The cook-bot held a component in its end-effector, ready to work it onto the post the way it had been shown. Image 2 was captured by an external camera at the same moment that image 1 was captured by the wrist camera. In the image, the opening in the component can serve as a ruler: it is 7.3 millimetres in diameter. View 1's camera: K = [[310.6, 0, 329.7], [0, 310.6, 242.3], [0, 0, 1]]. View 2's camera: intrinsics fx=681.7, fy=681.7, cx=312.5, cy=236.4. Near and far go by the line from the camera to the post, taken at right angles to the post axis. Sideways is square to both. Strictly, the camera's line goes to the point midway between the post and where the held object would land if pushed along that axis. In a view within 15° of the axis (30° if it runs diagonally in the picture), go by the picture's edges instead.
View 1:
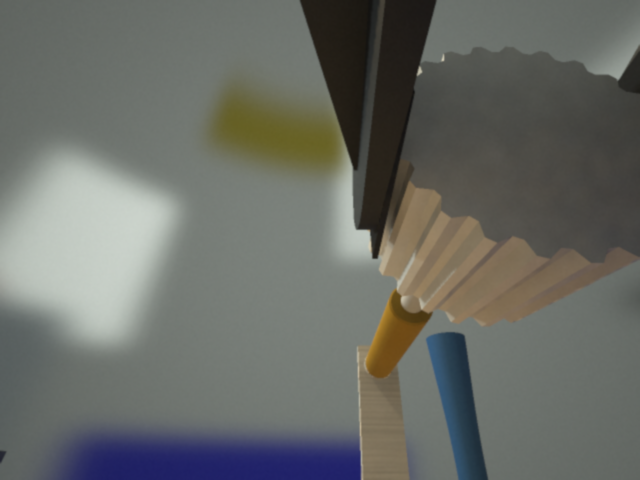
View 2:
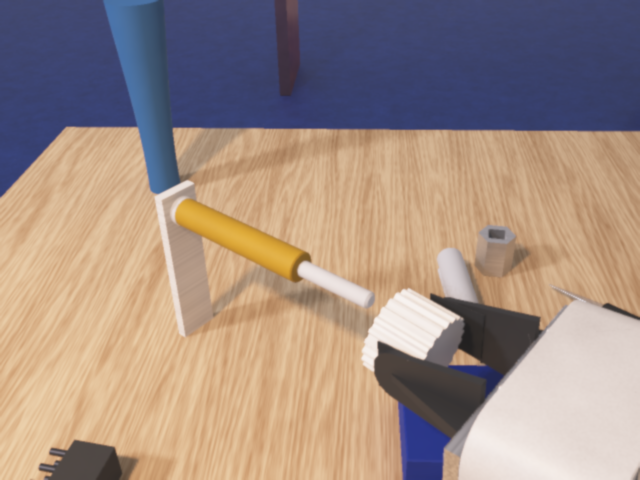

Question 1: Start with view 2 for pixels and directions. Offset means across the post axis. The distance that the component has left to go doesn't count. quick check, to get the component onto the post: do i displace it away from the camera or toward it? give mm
toward the camera, 3.0 mm
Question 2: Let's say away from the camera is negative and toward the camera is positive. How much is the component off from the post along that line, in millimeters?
-3.0 mm
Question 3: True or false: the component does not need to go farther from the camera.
True
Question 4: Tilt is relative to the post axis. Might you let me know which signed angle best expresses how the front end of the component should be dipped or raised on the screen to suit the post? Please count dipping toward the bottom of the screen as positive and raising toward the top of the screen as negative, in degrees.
+4°
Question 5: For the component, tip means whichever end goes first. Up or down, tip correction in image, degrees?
Down 4°
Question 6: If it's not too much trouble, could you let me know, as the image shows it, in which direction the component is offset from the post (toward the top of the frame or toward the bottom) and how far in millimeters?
Toward the bottom of the frame, 6.3 mm
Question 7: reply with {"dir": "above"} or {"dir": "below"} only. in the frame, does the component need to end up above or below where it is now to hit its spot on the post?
{"dir": "above"}
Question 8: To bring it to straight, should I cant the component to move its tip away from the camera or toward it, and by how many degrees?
Tip away from the camera, 4°
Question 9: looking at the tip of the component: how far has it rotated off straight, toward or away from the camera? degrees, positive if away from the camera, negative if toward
-4°
